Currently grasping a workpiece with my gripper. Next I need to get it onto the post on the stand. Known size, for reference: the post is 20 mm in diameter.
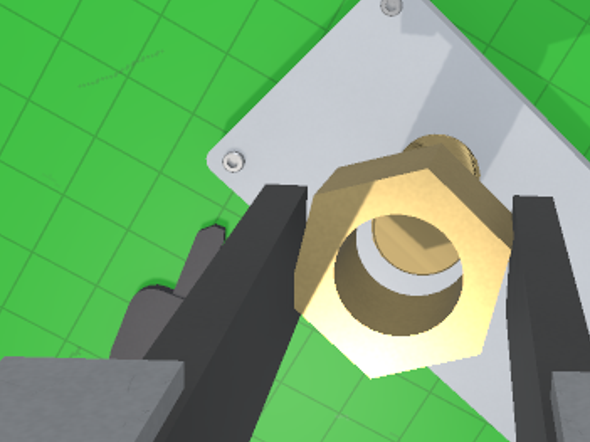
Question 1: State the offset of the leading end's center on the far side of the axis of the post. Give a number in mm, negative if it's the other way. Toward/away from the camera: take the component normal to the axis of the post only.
-3.6
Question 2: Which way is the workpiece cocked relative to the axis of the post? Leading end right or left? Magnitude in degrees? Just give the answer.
3° right
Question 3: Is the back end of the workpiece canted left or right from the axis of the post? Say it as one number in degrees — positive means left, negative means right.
3
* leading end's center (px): (414, 240)
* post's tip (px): (422, 229)
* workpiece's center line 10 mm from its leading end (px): (405, 260)
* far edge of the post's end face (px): (410, 272)
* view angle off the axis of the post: 20°
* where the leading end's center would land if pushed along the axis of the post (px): (423, 211)
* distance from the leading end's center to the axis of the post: 3.7 mm
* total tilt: 3°
